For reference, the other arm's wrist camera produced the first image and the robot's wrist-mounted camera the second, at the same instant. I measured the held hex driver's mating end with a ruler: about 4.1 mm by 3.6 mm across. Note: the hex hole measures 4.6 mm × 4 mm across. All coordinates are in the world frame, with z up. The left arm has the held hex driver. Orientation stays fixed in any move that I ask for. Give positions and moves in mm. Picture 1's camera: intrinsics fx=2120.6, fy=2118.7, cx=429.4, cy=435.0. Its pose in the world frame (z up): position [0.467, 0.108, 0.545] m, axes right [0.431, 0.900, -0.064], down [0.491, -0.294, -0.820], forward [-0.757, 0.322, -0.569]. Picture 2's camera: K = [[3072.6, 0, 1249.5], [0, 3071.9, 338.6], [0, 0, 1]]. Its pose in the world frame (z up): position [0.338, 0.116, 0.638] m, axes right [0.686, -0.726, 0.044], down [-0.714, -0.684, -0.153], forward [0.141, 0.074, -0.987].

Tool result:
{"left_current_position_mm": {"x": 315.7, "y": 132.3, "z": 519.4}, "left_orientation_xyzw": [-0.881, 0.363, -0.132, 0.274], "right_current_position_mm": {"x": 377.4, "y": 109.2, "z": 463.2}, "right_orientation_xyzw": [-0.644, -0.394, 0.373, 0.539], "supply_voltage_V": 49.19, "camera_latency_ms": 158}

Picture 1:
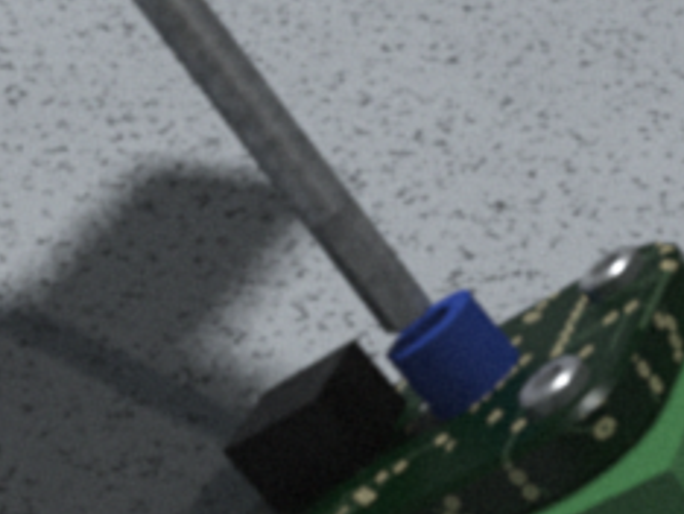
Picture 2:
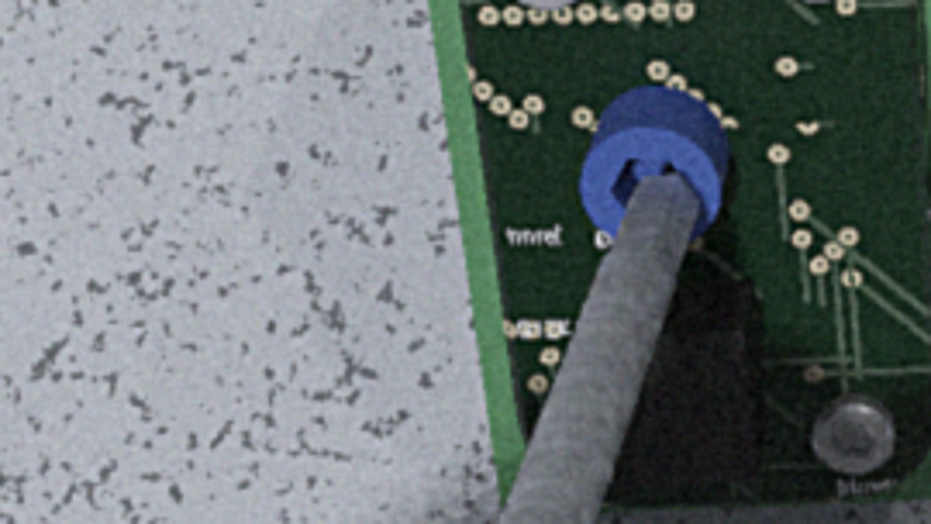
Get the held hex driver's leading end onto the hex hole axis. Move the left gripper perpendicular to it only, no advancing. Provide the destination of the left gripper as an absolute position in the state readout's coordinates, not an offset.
{"x": 315.2, "y": 133.1, "z": 519.6}
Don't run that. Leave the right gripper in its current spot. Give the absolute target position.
{"x": 377.4, "y": 109.2, "z": 463.2}
